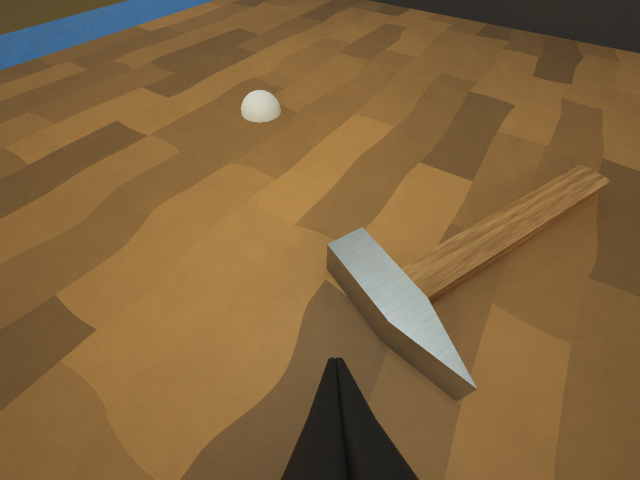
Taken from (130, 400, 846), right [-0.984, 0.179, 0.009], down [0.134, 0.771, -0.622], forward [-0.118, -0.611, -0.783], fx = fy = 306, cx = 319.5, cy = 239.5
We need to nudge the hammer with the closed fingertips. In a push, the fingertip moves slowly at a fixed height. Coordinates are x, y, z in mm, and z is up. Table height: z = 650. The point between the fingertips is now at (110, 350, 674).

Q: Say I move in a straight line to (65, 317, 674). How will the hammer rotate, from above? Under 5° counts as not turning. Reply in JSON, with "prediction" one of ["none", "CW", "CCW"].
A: {"prediction": "none"}

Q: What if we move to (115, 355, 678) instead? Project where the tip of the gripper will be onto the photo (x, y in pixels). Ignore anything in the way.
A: (329, 368)
